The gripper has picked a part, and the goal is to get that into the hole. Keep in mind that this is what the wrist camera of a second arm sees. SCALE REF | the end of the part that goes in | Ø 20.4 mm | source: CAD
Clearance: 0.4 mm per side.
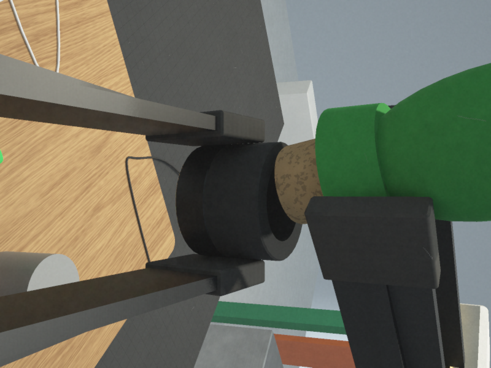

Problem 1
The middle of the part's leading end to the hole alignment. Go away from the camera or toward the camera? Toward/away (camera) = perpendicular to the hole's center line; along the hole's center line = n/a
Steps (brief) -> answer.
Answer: Tip at [293, 185], hole at [283, 201]
Gap along the axis ≈ 4.2 mm
Pushed straight in, it lands at [278, 185]
Its miss has a component of 5.4 px toward the camera
Scale that way ≈ 1.54 px/mm
Offset = 5.4 / 1.54 = 3.5 mm
Final answer: Away
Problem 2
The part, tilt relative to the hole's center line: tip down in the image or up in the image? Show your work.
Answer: Tip at [293, 185]
30 mm back along its center line: [412, 160]
If it were straight, that would be at [416, 184]
The difference has a component of 24.0 px up in the image
At about 4.45 px/mm, that's 24.0 / 4.45 = 5.4 mm
Its rear end leans asin(5.4 / 30) = 10° that way, so its tip points down in the image
Final answer: Down
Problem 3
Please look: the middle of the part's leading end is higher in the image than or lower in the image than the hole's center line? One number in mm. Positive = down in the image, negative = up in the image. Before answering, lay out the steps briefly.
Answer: Tip at [293, 185], hole at [283, 201]
Gap along the axis ≈ 4.2 mm
Pushed straight in, it lands at [278, 185]
Its miss has a component of 15.8 px up in the image
Scale that way ≈ 3.82 px/mm
Offset = 15.8 / 3.82 = 4.1 mm
Final answer: -4.1
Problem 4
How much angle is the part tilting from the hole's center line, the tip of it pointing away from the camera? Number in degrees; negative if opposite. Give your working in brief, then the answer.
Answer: If it were straight, the part would be seen about 68° from end-on
It's seen about 65° from end-on
Its rear end leans 68 - 65 = 3° toward the camera, so its tip points away from the camera
Final answer: +3
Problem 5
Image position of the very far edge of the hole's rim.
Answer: [298, 200]
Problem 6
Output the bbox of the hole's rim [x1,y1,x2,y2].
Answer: [266, 161, 298, 241]
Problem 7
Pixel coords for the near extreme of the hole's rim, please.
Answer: [266, 201]
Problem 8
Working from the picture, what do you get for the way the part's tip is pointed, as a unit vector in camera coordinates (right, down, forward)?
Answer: [-0.83, 0.18, 0.52]
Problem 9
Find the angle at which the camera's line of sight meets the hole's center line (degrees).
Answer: 67 deg
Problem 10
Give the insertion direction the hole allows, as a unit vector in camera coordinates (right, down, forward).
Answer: [-0.88, 0.00, 0.47]
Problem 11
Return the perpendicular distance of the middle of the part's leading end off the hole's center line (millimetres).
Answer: 5.4 mm
